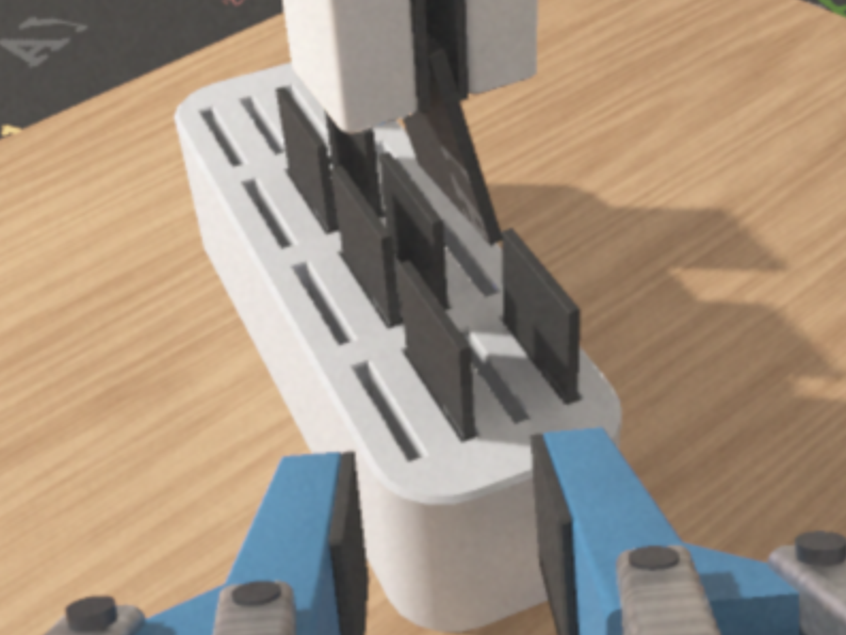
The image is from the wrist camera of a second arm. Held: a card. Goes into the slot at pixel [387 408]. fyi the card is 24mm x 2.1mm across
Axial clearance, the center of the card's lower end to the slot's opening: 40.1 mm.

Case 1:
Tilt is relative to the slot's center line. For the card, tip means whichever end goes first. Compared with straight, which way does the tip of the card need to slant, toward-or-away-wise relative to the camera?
Toward the camera

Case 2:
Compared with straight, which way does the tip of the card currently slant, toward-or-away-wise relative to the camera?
Away from the camera

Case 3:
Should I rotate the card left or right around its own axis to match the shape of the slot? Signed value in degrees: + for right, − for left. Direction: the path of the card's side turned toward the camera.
-2

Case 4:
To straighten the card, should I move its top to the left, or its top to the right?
Top to the right

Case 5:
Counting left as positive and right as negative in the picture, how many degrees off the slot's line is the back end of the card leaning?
12°

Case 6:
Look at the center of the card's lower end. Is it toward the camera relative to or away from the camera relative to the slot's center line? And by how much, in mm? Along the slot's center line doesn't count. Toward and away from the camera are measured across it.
1 mm away
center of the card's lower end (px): [459, 201]
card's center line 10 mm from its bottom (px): [441, 147]
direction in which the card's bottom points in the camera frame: [0.27, 0.63, 0.73]
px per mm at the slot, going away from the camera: 4.2
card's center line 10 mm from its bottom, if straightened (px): [456, 142]
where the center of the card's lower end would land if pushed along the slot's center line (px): [469, 399]
